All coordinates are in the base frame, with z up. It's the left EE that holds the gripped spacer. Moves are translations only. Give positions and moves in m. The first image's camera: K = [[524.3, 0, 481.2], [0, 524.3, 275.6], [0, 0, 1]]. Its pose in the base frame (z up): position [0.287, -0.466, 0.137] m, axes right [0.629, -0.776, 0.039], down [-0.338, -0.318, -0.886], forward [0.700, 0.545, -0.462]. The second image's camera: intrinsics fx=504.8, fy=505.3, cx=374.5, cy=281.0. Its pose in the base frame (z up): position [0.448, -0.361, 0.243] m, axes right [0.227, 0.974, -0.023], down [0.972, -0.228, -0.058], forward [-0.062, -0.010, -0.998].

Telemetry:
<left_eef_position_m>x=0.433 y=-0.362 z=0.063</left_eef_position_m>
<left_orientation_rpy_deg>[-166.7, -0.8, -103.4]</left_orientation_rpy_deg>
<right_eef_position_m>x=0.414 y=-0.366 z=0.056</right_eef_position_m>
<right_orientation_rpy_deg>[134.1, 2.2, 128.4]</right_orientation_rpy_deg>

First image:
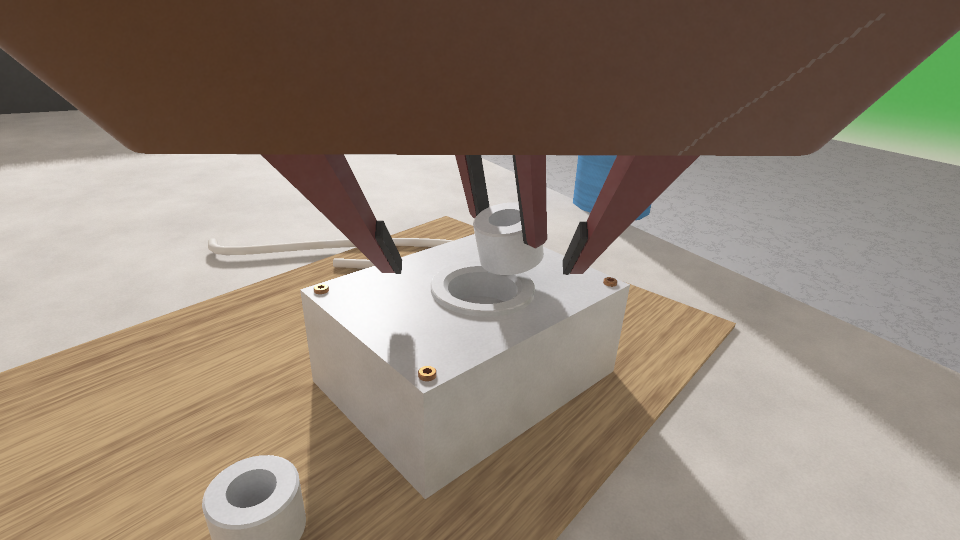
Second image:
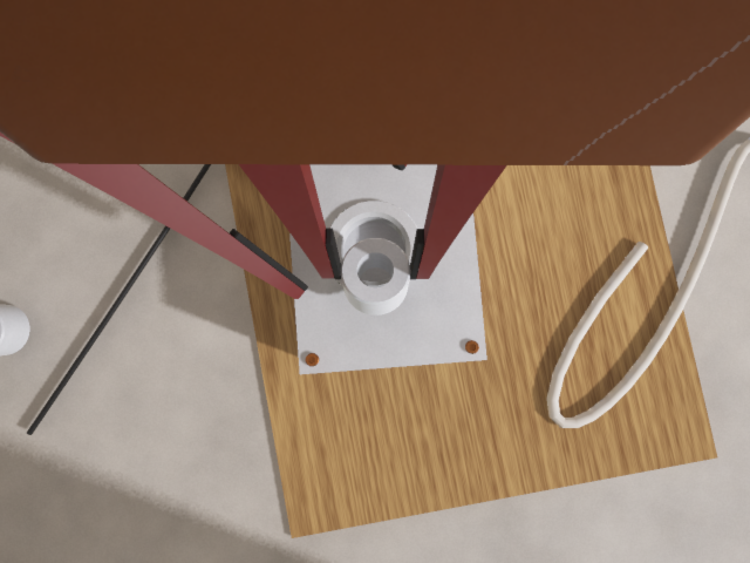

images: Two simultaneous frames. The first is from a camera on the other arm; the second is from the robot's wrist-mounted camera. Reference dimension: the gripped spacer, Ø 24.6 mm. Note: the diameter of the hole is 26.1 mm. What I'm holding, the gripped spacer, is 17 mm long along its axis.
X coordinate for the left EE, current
0.433
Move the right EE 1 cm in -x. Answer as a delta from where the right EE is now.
x=-0.010 y=0.000 z=0.000
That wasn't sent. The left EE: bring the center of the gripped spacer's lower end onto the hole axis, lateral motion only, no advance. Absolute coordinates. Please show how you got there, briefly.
Now at x=0.433 y=-0.362 z=0.063
Move by x=-0.014 y=0.002 z=0.000
x: 0.433 - 0.014 = 0.419
y: -0.362 + 0.002 = -0.360
z: 0.063 + 0.000 = 0.063
Final answer: x=0.419 y=-0.360 z=0.063
